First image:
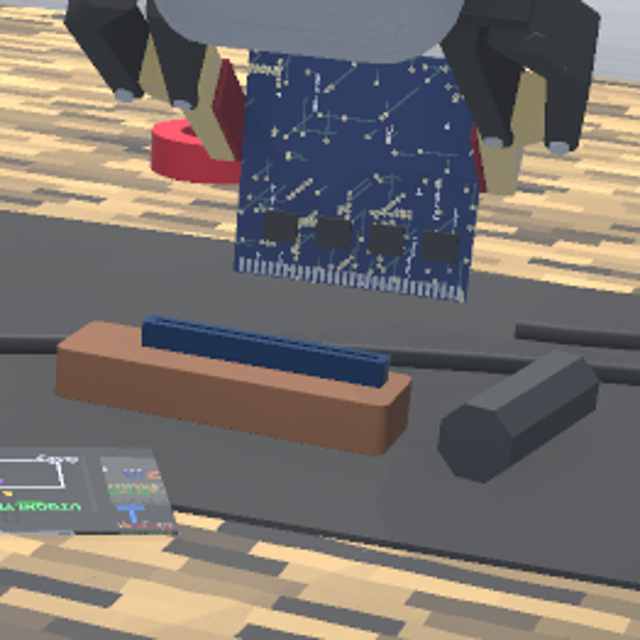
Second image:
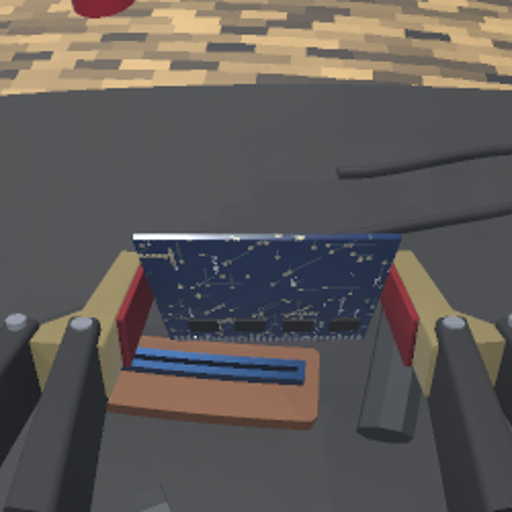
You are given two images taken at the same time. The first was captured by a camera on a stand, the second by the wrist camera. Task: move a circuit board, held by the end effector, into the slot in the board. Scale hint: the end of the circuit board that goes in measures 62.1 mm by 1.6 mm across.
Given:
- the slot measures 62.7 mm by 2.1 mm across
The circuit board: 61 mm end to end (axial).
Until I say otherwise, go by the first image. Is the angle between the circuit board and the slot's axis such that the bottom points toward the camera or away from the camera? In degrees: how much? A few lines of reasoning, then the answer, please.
If it were straight, the circuit board would be seen about 74° from end-on
It's seen about 74° from end-on
Its tail end leans 74 - 74 = 0°
Answer: 0 degrees

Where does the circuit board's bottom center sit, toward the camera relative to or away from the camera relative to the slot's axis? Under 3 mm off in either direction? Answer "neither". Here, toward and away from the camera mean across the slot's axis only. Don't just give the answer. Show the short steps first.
The first image: bottom at [348, 286], slot at [264, 338]
The second image: bottom at [267, 339], slot at [207, 363]
Let g be the gap along the axis, d the offset away from the first image's camera, and s the offset to the right in the first image
s ≈ 20.6 mm
In the first image it looks 15.1 mm out along the axis: 0.95 g + 0.31 d - 0.01 s = 15.1
In the second image it looks 2.7 mm out along the axis: 0.35 g + 0.94 d - 0.07 s = 2.7
Solving: g = 16.7 mm, d = -1.8 mm
Answer: neither

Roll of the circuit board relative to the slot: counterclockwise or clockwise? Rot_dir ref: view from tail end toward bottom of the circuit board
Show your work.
Across its bottom, its midline runs from [237, 271] to [462, 301]
Matched to the slot, that would run from [240, 269] to [460, 303]
So it's rolled about 4° counterclockwise
Answer: Counterclockwise

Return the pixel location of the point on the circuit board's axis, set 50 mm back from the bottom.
[366, 94]

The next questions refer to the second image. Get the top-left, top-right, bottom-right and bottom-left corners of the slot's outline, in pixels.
[122, 352], [296, 366], [296, 372], [121, 357]

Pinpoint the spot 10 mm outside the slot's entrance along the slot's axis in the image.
[204, 353]

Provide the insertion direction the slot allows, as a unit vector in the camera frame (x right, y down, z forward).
[0.00, 0.58, 0.82]

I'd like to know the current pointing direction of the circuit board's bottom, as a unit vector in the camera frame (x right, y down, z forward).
[0.01, 0.58, 0.81]

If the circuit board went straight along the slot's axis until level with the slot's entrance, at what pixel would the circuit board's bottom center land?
[266, 356]

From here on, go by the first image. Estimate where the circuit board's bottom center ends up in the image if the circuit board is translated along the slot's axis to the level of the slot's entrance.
[342, 346]

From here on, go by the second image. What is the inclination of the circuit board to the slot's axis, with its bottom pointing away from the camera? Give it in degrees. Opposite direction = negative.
0
